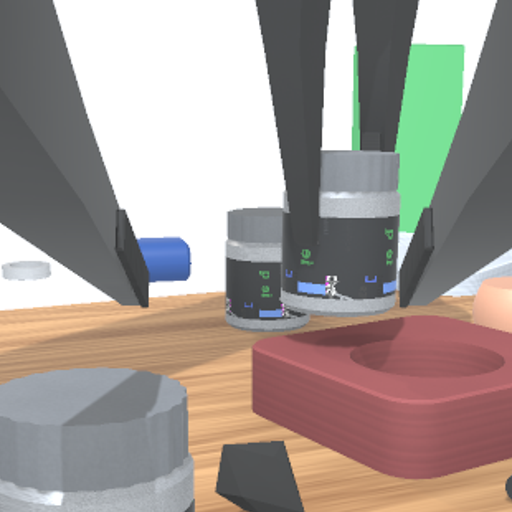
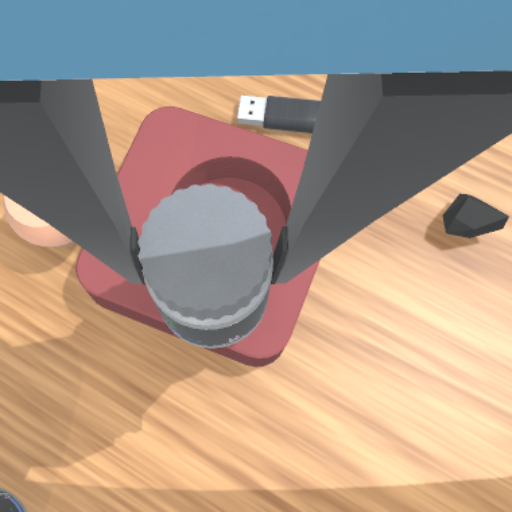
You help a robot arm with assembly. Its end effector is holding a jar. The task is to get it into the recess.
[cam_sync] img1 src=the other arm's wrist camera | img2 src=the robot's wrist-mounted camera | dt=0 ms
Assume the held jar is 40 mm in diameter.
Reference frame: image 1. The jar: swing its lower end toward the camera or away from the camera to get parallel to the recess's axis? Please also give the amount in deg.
away, 1°

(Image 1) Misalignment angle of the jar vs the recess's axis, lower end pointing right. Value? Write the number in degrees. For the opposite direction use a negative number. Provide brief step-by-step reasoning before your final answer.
Lower end at x=337, y=306
50 mm back along its center line: x=342, y=162
If it were straight, that would be at x=339, y=162
The difference has a component of 2.8 px right
At about 2.95 px/mm, that's 2.8 / 2.95 = 0.9 mm
Its rear end leans asin(0.9 / 50) = 1° that way, so its lower end points left
So: -1

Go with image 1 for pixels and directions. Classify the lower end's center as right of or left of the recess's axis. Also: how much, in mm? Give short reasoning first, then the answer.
Lower end at x=337, y=306, recess at x=426, y=357
Gap along the axis ≈ 11.2 mm
Pushed straight in, it lands at x=336, y=337
Its miss has a component of 90.3 px left
Scale that way ≈ 2.97 px/mm
Offset = 90.3 / 2.97 = 30.4 mm
So: left, 30.4 mm

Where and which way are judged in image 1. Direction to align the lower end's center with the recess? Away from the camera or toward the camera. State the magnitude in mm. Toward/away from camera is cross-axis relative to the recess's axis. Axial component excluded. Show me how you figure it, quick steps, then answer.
Image 1: lower end at x=337, y=306, recess at x=426, y=357
Image 2: lower end at x=212, y=295, recess at x=228, y=212
Let g be the gap along the axis, d the offset away from image 1's camera, and s the offset to the right in image 1
s ≈ -30.4 mm
In image 1 it looks 16.2 mm out along the axis: 0.97 g + 0.25 d + 0.01 s = 16.2
In image 2 it looks -5.0 mm across the axis (right is positive): -0.87 d - 0.49 s = -5.0
Solving: g = 11.1 mm, d = 22.9 mm
So: toward, 22.9 mm
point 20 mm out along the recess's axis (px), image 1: x=428, y=297
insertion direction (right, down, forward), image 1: [0.01, 0.97, 0.23]
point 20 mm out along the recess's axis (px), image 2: x=229, y=191
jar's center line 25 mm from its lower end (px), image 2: x=209, y=275
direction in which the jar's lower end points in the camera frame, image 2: [0.10, 0.26, 0.96]
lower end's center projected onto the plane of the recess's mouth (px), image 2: x=213, y=303

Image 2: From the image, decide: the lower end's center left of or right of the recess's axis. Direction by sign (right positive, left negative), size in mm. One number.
-6.3
